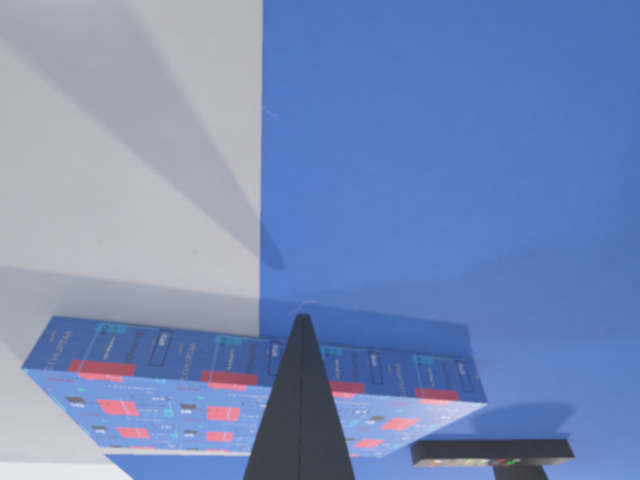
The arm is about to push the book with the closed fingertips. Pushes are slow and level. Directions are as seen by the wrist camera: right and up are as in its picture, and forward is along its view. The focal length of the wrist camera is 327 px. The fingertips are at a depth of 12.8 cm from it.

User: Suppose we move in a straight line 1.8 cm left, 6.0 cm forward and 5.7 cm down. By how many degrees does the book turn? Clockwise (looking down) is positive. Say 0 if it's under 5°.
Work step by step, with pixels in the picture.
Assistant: The push goes from [303, 316] to [277, 390].
In the picture, it goes mostly down.
The center of mass is at [267, 408].
The push's line passes through the center of mass.
Pushing down, through the center of mass, slides it with almost no turn.
Answer: 0
